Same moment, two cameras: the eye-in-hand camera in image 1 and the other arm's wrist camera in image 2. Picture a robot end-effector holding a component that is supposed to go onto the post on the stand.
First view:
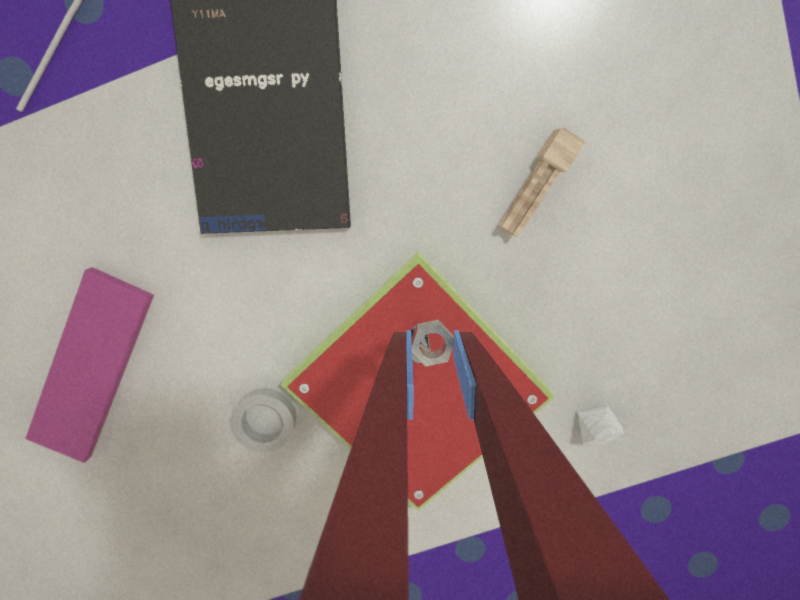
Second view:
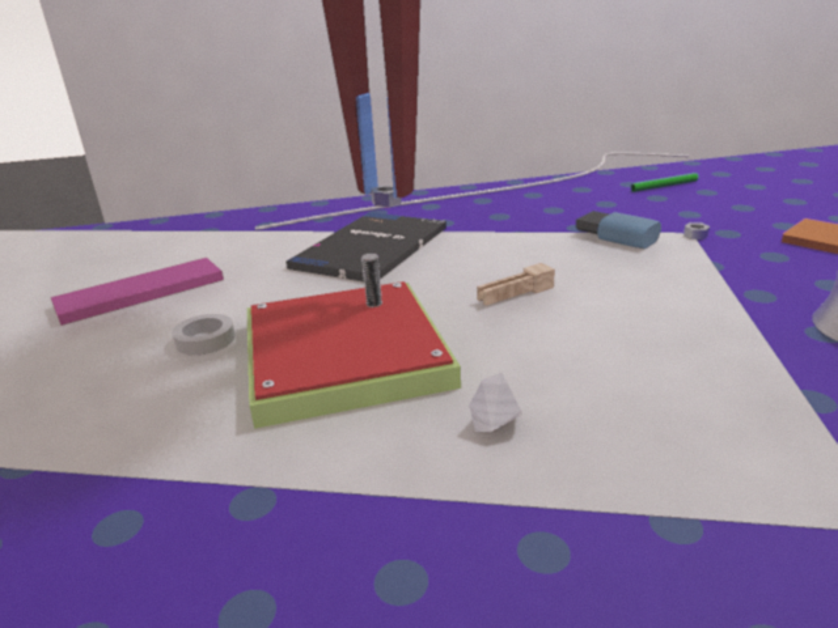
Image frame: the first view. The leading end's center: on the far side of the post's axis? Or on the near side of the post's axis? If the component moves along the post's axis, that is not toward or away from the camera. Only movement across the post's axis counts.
near side
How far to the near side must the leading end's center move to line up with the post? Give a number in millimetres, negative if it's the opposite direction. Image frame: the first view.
-13.2
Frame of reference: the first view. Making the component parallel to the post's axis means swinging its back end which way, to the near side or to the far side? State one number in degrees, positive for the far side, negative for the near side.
1
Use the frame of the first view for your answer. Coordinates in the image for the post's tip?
(420, 354)
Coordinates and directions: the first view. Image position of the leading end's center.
(431, 339)
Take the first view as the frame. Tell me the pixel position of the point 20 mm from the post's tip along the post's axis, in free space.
(422, 374)
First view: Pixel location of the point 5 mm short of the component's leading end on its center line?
(432, 344)
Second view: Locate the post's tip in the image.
(369, 256)
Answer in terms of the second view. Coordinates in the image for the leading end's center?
(386, 203)
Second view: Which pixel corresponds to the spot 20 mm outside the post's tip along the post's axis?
(365, 215)
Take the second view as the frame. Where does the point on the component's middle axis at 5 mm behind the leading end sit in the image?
(386, 192)
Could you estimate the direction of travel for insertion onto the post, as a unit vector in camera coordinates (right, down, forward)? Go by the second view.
[0.05, 0.89, 0.46]
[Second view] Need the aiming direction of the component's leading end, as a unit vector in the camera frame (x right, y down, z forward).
[0.02, 0.89, 0.45]
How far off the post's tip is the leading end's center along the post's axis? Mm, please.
22.2 mm
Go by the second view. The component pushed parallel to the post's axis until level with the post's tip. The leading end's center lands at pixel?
(390, 247)
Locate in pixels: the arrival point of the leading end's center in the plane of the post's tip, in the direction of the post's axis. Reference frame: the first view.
(428, 320)
